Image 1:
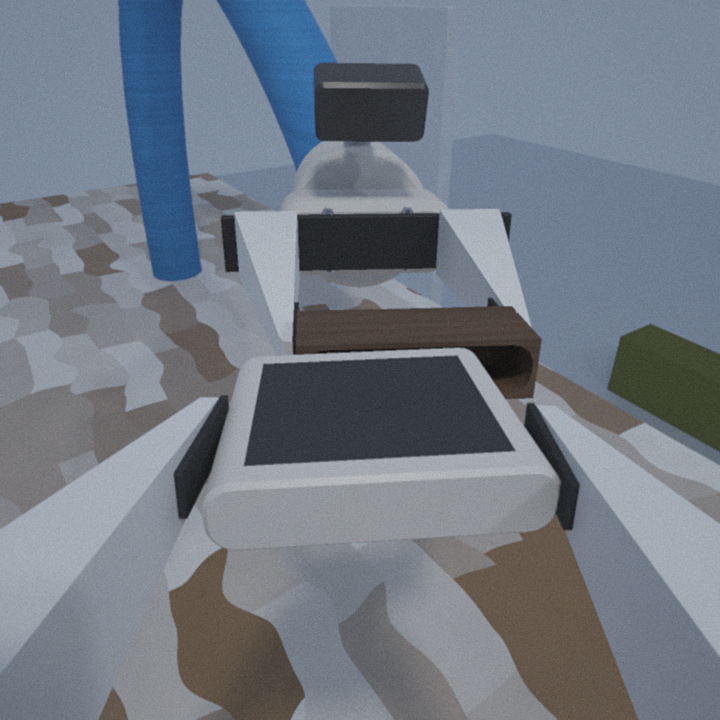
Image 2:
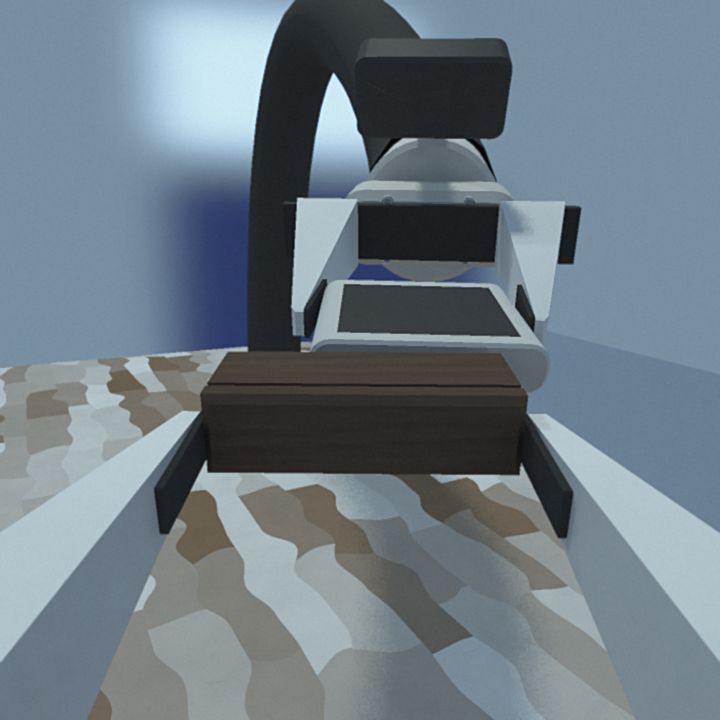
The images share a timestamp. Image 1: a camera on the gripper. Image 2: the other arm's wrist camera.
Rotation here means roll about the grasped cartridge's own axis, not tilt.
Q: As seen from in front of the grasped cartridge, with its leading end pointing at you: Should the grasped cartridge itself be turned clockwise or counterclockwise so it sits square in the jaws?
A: counterclockwise

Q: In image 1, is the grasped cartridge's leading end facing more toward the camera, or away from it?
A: away

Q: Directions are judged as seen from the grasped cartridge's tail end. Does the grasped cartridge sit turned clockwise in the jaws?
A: no
